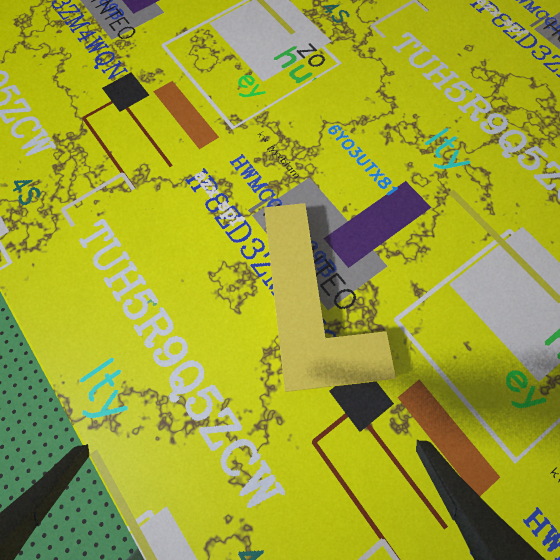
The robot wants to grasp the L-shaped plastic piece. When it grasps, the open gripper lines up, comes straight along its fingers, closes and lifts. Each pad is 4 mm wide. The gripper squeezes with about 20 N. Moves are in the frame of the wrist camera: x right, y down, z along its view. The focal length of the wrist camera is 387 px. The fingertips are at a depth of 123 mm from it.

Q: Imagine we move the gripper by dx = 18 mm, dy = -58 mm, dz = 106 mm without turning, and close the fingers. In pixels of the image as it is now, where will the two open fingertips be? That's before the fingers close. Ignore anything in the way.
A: (207, 273) and (383, 270)

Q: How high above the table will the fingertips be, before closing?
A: 19 mm

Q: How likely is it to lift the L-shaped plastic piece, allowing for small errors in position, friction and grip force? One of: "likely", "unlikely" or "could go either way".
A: unlikely

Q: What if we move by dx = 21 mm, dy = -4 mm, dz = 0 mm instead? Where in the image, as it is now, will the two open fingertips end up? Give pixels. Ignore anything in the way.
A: (156, 436) and (483, 431)

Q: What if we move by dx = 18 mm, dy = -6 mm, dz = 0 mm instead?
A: (146, 431) and (473, 426)
